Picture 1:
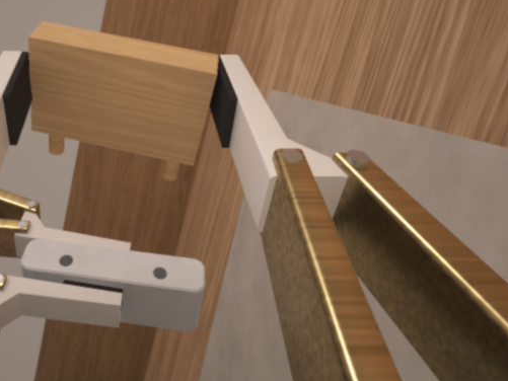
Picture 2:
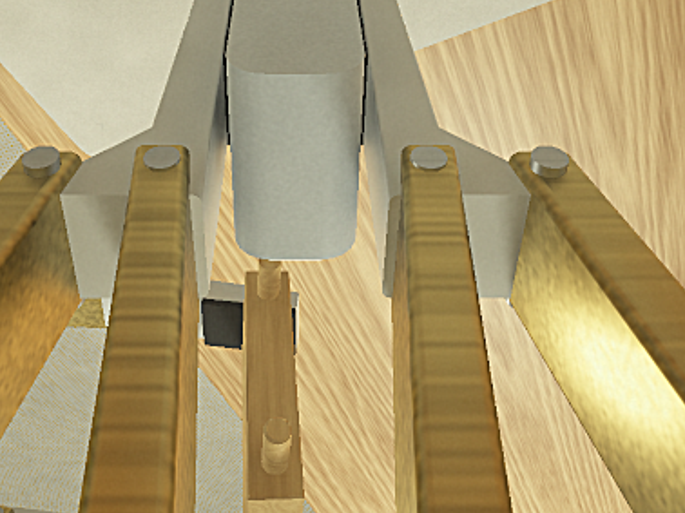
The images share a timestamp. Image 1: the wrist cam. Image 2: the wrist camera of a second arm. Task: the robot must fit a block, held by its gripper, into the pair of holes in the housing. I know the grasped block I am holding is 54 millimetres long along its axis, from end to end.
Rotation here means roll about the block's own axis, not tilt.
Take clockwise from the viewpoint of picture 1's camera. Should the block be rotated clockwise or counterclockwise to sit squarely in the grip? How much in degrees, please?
counterclockwise, 12°
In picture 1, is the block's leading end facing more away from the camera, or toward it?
away
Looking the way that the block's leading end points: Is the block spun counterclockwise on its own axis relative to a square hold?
no
